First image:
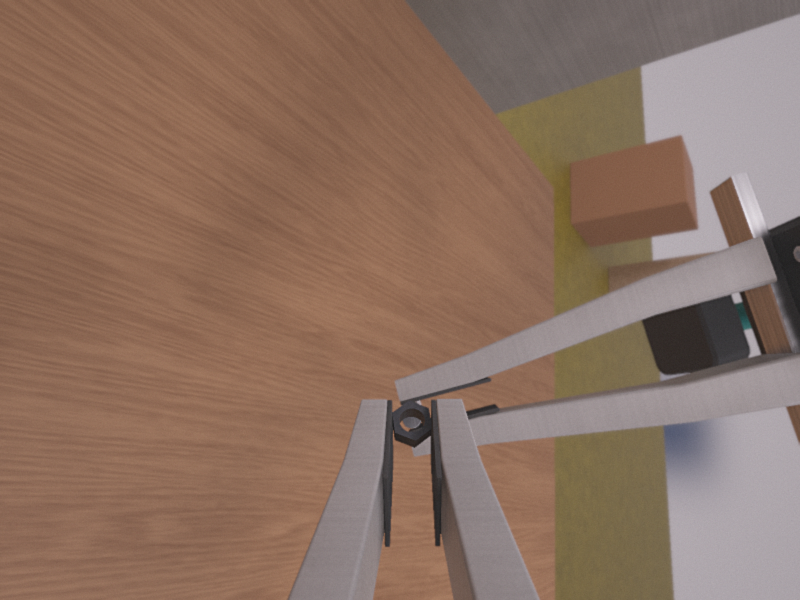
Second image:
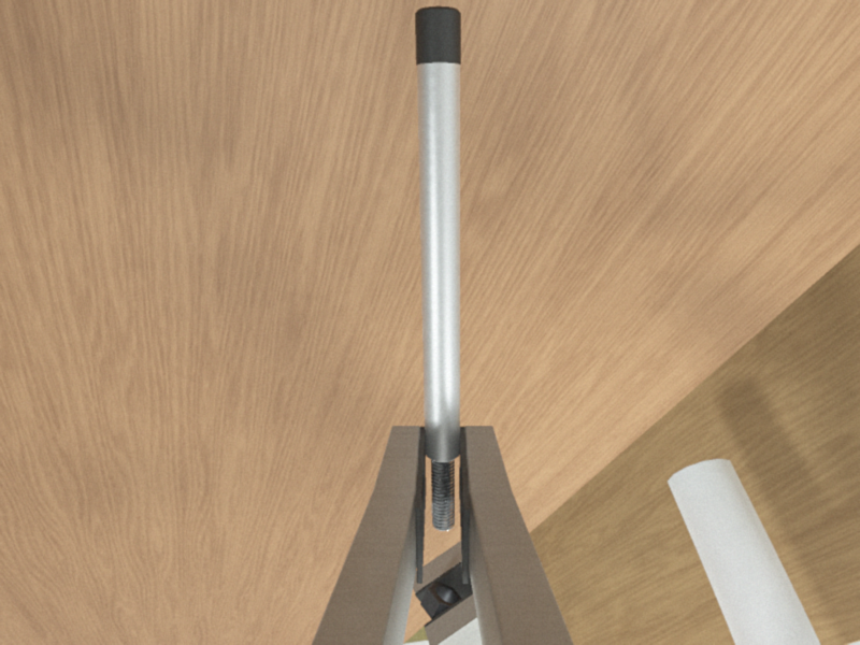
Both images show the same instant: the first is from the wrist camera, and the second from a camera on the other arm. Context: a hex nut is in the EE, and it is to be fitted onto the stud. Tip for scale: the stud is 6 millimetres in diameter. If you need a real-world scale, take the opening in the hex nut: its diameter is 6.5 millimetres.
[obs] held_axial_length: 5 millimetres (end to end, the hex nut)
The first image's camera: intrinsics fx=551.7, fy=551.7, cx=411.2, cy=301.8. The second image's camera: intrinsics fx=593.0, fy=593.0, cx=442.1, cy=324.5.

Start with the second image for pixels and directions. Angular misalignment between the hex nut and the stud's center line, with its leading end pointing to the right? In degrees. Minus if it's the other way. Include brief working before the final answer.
Leading end at (446, 594)
10 mm back along its center line: (430, 625)
If it were straight, that would be at (447, 624)
The difference has a component of 16.7 px to the left
At about 3.71 px/mm, that's 16.7 / 3.71 = 4.5 mm
Its rear end leans asin(4.5 / 10) = 27° that way, so its leading end points to the right
Answer: 27

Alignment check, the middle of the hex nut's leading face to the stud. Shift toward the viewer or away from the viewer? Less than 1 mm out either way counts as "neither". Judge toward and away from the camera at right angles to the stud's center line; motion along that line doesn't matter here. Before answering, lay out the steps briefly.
Leading end at (446, 594), stud at (443, 524)
Gap along the axis ≈ 22.3 mm
Pushed straight on, it lands at (446, 523)
Its miss has a component of 0.5 px away from the viewer
Scale that way ≈ 2.47 px/mm
Offset = 0.5 / 2.47 = 0.2 mm
Answer: neither

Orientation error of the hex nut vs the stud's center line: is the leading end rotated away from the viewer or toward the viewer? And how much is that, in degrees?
11° away

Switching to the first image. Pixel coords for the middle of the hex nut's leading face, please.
(411, 428)

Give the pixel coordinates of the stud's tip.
(411, 418)

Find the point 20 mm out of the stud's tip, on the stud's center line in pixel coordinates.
(411, 424)

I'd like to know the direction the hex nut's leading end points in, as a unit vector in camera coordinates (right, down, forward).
[-0.05, 0.59, 0.80]

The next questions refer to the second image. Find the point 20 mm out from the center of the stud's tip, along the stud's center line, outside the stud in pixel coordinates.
(444, 588)

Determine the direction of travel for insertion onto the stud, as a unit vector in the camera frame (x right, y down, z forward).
[-0.01, -0.95, -0.31]

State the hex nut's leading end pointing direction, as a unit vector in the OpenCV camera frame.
[0.44, -0.89, -0.11]

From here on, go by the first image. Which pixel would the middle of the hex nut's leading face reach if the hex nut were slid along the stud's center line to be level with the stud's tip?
(411, 421)

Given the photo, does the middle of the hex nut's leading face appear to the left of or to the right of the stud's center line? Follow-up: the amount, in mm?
0.0 mm
